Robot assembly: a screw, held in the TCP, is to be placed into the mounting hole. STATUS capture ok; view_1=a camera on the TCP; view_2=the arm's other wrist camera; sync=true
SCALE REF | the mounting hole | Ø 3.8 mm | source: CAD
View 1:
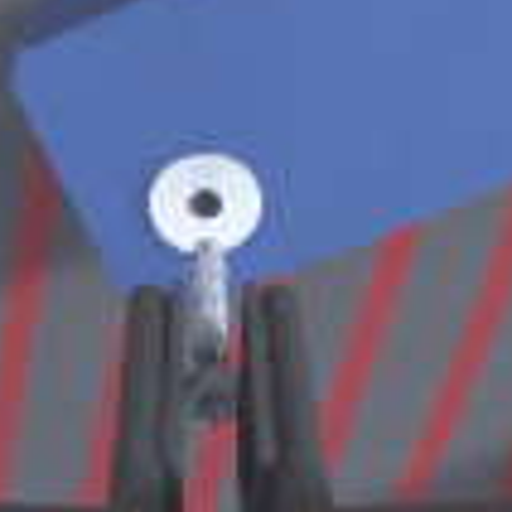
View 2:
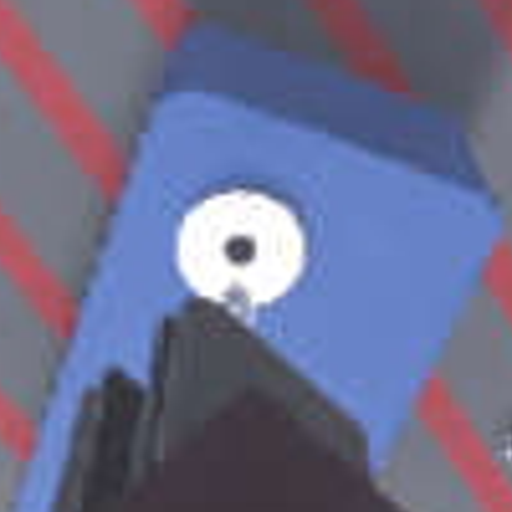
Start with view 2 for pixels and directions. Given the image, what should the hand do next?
It's lined up and straight, so slide it straight in.

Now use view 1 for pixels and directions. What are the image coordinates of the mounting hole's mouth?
[205, 204]

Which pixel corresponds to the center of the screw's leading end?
[208, 248]

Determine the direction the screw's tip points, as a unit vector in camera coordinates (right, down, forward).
[0.04, -0.33, 0.94]

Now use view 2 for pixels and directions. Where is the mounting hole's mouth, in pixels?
[240, 250]

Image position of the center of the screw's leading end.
[236, 295]

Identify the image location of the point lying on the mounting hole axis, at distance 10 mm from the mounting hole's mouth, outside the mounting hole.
[237, 297]

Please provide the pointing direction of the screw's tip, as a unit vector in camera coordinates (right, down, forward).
[0.06, -0.42, 0.90]

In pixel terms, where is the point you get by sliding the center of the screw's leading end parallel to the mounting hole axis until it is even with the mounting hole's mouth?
[239, 250]

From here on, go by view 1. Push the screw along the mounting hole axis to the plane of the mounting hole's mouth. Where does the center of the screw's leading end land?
[206, 205]
